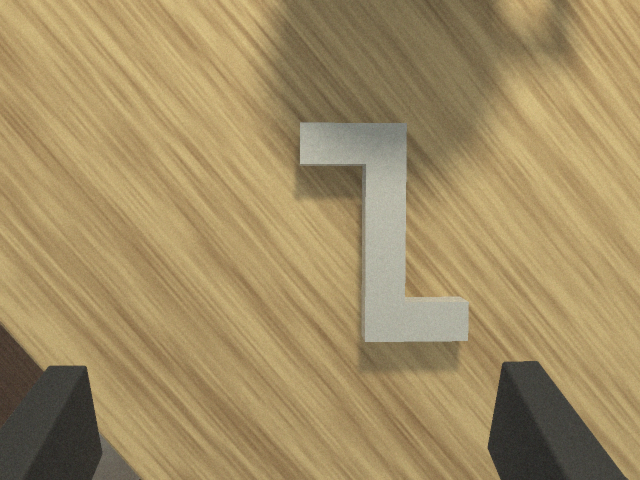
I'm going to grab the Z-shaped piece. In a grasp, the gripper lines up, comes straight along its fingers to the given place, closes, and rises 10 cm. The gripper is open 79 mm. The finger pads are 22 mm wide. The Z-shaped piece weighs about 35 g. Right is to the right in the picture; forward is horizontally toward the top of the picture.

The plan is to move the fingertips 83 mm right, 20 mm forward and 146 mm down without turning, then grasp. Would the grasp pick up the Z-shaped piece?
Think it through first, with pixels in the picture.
Open fingertips: (394, 247) and (565, 247)
Their height above the table: 8 mm
Way in: a finger hits the Z-shaped piece at (394, 279).
Answer: No
